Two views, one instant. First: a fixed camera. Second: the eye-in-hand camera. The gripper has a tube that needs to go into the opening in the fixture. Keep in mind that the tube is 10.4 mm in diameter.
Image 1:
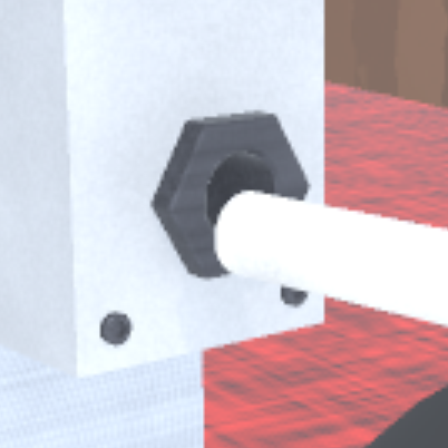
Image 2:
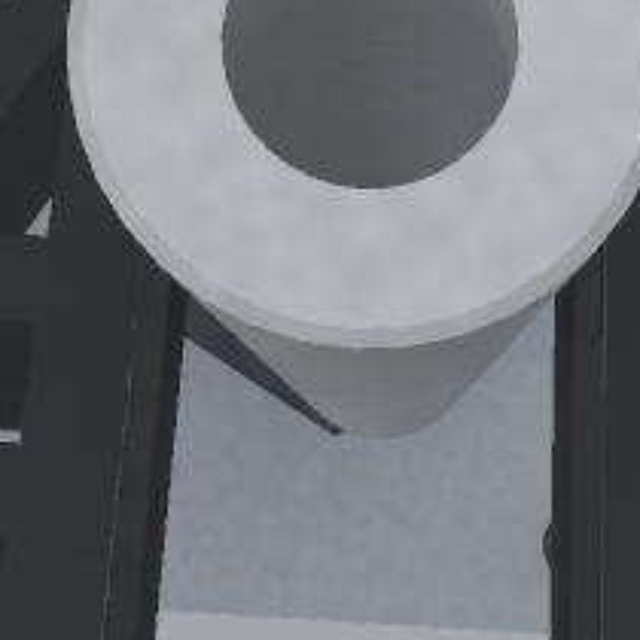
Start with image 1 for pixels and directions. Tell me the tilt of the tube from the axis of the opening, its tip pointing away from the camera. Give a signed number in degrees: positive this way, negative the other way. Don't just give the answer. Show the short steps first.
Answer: Tip at (245, 233)
30 mm back along its center line: (433, 274)
If it were straight, that would be at (413, 280)
The difference has a component of 18.6 px away from the camera
At about 6.35 px/mm, that's 18.6 / 6.35 = 2.9 mm
Its tail end leans asin(2.9 / 30) = 6° that way, so its tip points toward the camera
=> -6

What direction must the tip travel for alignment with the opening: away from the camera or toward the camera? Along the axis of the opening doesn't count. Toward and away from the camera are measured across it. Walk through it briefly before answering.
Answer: Tip at (245, 233), opening at (243, 197)
Gap along the axis ≈ 7.5 mm
Pushed straight in, it lands at (209, 222)
Its miss has a component of 26.5 px toward the camera
Scale that way ≈ 6.2 px/mm
Offset = 26.5 / 6.2 = 4.3 mm
=> away
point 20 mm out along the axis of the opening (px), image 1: (346, 224)
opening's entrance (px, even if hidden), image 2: (345, 245)
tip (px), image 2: (382, 346)
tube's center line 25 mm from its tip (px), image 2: (381, 320)
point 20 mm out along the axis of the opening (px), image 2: (339, 252)
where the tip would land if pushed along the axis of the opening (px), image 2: (382, 339)

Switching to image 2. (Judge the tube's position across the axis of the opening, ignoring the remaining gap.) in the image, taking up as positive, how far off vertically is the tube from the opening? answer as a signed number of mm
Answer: -5.6 mm

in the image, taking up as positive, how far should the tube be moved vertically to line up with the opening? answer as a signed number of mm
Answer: +5.6 mm

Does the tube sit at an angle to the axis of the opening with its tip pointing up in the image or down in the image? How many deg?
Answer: 6 degrees down

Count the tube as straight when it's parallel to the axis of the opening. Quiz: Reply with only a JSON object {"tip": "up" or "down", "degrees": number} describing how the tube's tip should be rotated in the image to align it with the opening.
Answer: {"tip": "up", "degrees": 6}
